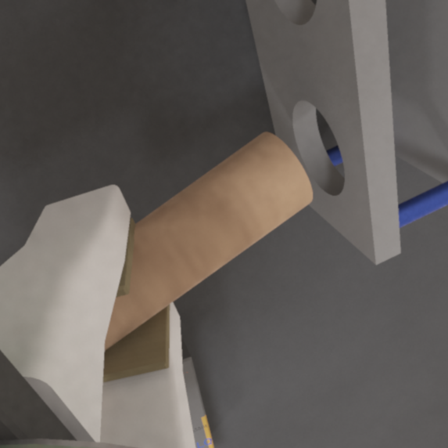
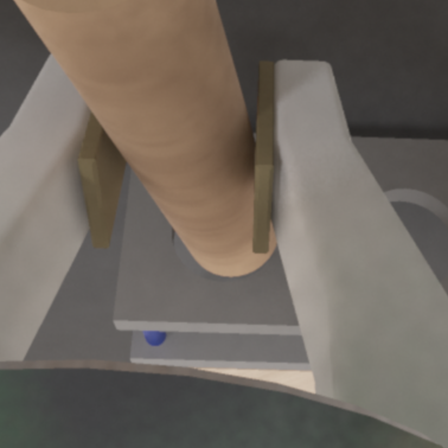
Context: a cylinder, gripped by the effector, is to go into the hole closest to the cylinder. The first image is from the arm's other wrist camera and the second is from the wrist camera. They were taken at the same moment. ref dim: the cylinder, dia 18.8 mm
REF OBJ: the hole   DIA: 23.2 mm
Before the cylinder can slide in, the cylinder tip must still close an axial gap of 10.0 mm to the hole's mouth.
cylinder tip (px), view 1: (285, 168)
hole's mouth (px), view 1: (317, 149)
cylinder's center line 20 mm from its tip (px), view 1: (212, 221)
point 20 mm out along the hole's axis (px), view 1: (239, 186)
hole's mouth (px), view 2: (225, 230)
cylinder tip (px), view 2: (232, 230)
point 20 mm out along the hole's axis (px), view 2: (224, 188)
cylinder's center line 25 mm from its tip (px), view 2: (212, 187)
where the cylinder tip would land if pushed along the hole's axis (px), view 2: (233, 249)
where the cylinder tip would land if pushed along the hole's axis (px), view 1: (325, 149)
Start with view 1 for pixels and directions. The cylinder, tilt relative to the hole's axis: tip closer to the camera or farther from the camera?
farther
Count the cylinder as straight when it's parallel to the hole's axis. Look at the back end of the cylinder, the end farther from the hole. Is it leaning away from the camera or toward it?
Toward it
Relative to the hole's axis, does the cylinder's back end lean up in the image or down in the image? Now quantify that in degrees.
10 degrees down
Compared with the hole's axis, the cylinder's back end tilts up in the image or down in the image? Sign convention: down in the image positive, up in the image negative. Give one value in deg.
+10
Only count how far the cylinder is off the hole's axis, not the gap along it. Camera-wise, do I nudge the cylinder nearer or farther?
farther
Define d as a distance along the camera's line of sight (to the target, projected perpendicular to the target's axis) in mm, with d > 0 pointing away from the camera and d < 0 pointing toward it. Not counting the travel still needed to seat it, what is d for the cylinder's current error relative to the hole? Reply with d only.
-5
